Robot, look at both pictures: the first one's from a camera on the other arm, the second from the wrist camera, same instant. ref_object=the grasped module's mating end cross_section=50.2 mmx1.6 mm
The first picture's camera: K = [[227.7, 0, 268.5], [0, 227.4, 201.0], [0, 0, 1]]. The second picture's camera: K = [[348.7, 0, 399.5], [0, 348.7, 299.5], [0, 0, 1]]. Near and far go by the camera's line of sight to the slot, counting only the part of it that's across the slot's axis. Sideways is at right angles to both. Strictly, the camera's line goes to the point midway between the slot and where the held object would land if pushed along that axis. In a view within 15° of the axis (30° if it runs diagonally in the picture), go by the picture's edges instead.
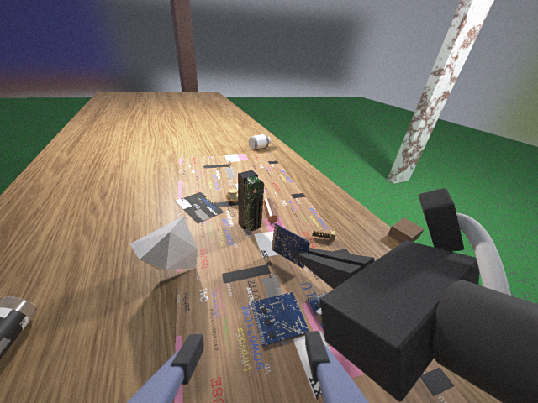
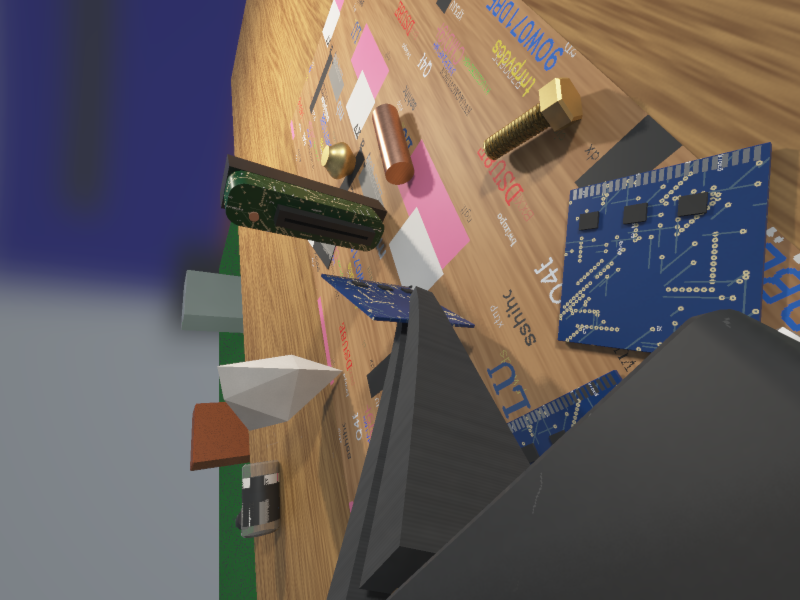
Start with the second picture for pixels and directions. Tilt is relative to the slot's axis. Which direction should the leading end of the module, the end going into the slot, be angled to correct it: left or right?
right
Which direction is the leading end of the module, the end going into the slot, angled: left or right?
left
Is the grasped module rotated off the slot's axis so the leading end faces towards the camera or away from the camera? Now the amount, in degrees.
Away, 13°
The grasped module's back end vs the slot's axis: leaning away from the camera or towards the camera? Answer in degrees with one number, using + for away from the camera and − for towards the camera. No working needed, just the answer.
-13
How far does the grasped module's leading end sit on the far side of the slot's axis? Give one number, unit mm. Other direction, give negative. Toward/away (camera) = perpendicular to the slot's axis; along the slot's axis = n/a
9.8
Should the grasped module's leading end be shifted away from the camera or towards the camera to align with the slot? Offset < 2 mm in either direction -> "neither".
Towards
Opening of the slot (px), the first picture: x=259, y=214
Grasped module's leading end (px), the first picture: x=273, y=237
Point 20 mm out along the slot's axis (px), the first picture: x=266, y=221
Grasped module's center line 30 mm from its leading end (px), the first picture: x=291, y=247
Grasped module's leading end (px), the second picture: x=367, y=281
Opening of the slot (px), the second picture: x=329, y=229
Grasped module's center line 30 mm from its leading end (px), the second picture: x=397, y=301
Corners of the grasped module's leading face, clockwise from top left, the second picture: x=322, y=273, x=406, y=286, x=405, y=289, x=321, y=276
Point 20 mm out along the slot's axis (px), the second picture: x=338, y=247
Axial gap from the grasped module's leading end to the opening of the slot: 43.8 mm
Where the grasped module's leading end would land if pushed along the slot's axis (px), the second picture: x=343, y=238
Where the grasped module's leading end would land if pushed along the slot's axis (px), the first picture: x=256, y=220
